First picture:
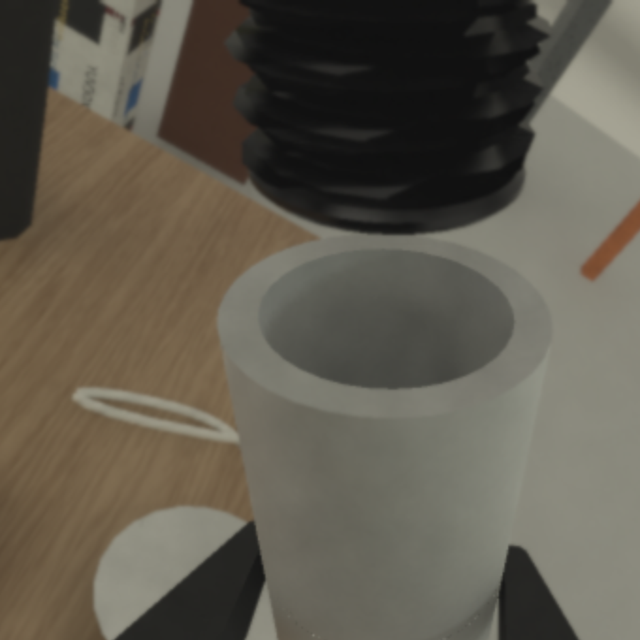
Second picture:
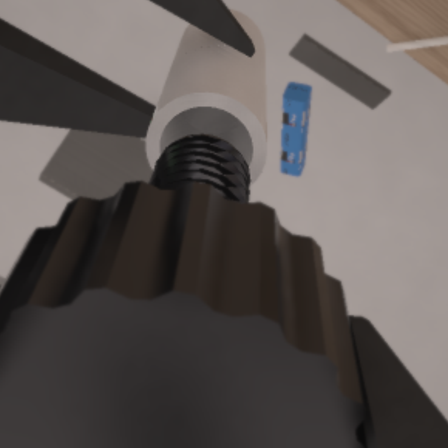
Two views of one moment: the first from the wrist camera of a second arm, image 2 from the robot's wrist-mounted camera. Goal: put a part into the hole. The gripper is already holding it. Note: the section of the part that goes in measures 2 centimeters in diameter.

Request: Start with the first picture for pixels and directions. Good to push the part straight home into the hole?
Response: Yes. It's lined up and straight, so push it straight in.
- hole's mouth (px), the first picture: (388, 309)
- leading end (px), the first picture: (388, 175)
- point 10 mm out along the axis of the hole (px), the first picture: (389, 188)
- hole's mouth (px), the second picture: (206, 150)
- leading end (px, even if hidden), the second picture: (202, 175)
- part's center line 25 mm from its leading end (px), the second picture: (189, 250)
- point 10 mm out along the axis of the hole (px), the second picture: (202, 173)
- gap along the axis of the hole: 10.9 mm
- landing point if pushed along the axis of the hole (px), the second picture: (206, 150)
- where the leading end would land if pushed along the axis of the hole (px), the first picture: (387, 309)
